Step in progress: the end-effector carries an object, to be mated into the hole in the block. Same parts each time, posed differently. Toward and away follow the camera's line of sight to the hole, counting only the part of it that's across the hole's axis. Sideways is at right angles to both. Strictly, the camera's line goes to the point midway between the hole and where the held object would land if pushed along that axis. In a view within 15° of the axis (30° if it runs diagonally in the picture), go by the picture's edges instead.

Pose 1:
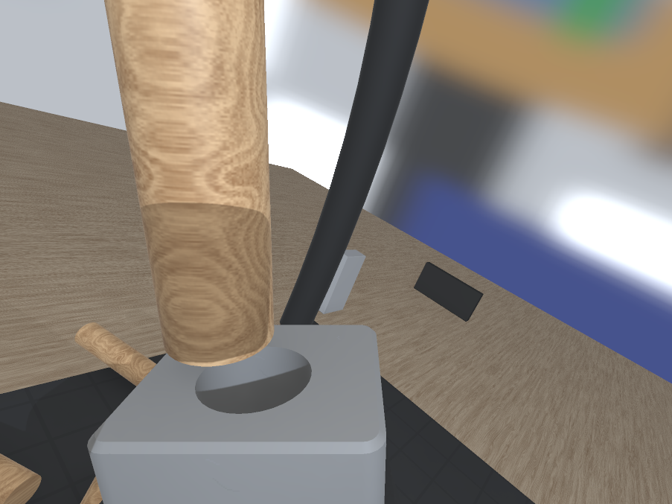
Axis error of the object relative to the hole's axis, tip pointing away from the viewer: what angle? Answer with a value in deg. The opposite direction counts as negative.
+6.0

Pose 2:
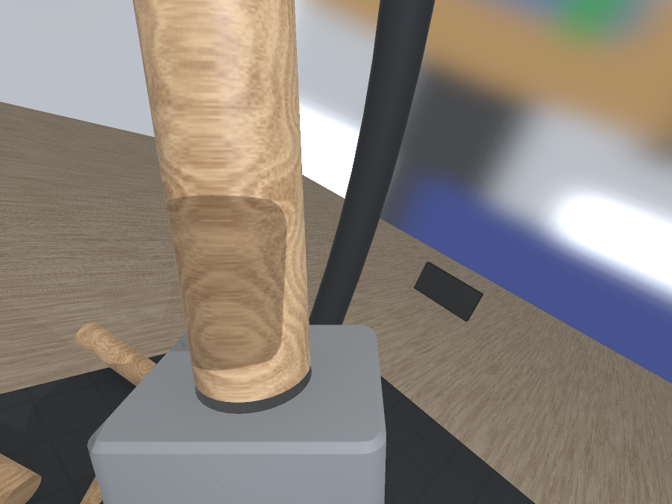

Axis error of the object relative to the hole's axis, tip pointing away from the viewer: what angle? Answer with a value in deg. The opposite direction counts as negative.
0.0

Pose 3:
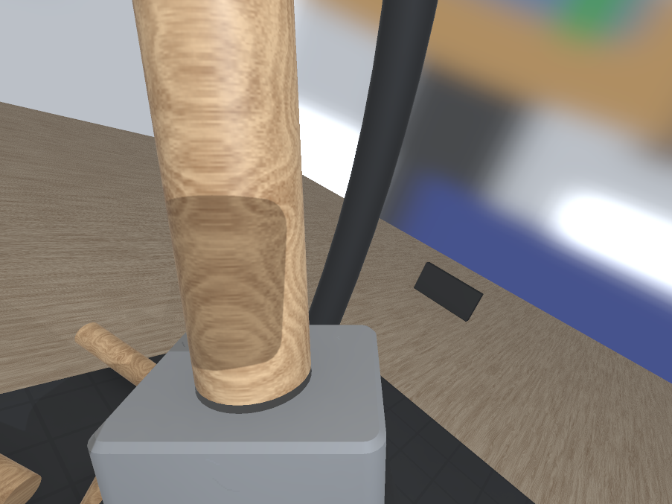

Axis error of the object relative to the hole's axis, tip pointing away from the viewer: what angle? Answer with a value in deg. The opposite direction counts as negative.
-0.1

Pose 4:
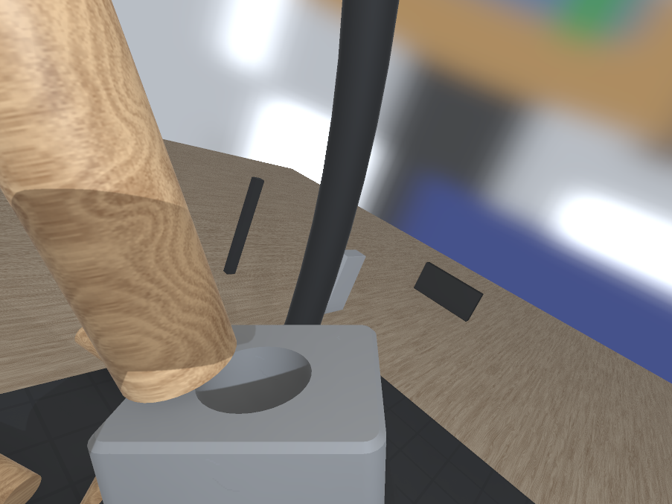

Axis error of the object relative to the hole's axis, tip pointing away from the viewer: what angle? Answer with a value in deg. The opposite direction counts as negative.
+4.8
